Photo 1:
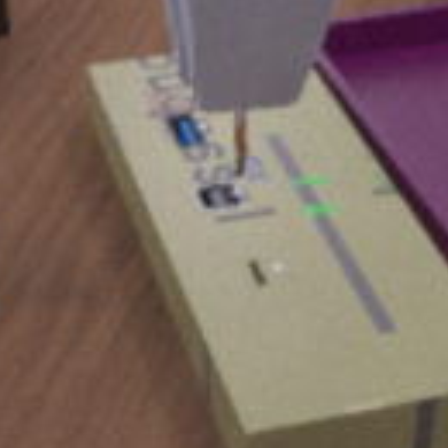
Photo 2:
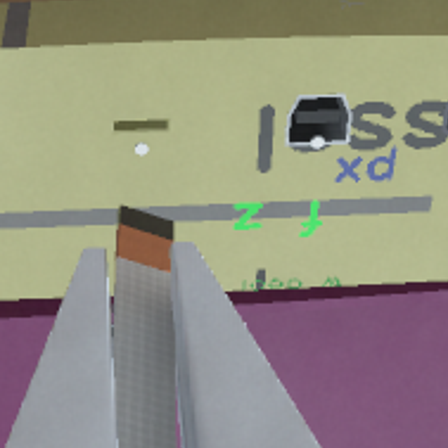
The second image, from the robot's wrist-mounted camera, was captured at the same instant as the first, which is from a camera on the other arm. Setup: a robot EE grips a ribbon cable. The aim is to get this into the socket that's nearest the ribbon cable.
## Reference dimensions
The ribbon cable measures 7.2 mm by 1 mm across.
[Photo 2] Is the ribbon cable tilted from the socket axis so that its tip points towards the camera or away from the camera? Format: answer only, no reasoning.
Away
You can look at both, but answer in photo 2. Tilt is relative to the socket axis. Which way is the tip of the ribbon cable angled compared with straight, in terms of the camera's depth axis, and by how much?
Away from the camera, 4°
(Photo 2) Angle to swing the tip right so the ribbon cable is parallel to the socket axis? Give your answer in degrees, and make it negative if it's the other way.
-2
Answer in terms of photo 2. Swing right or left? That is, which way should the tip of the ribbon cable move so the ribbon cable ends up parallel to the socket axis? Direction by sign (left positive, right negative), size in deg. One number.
+2
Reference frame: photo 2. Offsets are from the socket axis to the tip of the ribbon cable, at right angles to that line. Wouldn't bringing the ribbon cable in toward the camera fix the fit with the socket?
No
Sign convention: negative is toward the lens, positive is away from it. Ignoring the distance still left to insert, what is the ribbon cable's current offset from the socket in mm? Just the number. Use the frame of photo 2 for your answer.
-2.8
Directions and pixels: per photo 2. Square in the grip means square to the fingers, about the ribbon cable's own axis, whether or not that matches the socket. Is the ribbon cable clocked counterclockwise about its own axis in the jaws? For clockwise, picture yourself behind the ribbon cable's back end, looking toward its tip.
No
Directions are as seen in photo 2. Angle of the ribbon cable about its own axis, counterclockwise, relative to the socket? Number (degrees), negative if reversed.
-23
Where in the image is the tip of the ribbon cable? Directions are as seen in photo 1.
(242, 165)
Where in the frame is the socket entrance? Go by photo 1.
(256, 272)
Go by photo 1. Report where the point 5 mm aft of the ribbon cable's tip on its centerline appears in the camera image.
(241, 140)
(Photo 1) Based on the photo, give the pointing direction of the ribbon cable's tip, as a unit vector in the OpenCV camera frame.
[0.04, 0.74, 0.67]
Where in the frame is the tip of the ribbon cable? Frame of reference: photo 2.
(146, 216)
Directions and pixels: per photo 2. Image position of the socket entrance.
(140, 126)
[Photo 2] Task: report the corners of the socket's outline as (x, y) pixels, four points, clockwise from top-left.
(113, 122), (167, 120), (167, 129), (114, 131)
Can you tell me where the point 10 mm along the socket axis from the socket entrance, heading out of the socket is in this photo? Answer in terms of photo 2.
(142, 168)
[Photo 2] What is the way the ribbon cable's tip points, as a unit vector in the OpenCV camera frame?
[0.03, -0.61, 0.79]
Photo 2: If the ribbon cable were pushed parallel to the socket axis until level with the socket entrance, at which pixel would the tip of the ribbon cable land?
(141, 110)
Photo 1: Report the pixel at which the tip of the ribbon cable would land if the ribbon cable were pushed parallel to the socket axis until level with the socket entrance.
(241, 274)
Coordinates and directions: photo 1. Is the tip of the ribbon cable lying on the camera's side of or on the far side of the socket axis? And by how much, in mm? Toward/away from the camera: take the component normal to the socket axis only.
Camera's side, 0.7 mm
